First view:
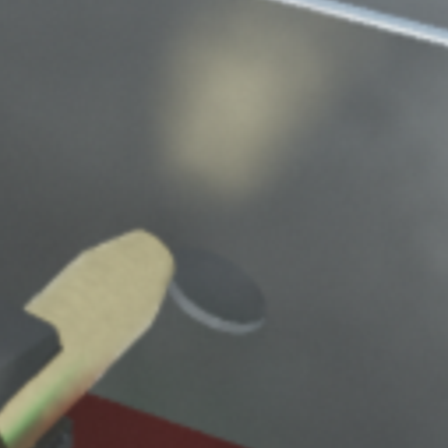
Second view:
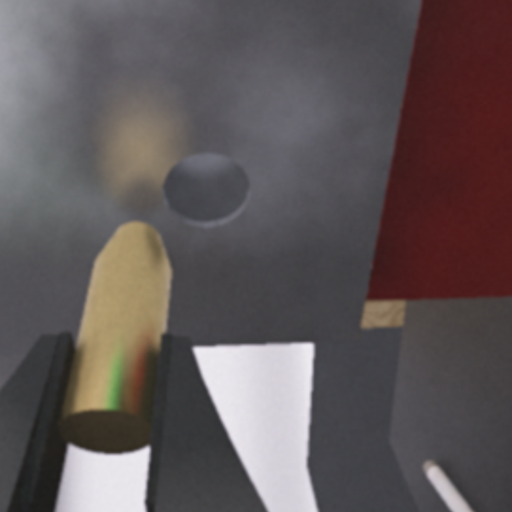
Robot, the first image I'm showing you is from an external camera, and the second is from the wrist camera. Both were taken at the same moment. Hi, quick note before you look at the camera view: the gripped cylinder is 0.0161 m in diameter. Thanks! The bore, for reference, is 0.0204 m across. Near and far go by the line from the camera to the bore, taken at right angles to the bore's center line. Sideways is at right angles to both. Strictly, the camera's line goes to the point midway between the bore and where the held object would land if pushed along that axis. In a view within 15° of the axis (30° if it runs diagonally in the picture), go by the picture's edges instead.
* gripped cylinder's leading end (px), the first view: x=150, y=255
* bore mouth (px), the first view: x=213, y=291
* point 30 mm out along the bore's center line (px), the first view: x=132, y=417
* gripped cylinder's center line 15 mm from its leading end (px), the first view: x=94, y=310
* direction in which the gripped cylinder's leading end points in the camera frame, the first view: [0.54, -0.53, 0.66]
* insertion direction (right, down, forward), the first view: [0.41, -0.62, 0.67]
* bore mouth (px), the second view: x=206, y=191
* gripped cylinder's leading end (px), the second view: x=138, y=238
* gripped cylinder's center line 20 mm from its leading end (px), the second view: x=126, y=309
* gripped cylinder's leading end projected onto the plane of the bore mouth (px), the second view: x=140, y=215
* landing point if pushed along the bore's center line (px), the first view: x=175, y=219
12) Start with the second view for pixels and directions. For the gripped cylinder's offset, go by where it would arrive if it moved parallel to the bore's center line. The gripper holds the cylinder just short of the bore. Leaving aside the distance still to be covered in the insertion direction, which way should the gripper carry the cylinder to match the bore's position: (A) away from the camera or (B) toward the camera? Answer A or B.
B
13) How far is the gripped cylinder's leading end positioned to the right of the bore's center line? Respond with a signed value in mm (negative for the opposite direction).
-15.3
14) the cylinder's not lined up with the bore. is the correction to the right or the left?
to the right
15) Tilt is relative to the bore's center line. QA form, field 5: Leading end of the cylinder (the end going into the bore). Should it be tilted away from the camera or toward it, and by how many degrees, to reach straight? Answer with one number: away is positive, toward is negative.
9°
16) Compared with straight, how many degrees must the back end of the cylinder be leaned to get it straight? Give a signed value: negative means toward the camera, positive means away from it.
-9°
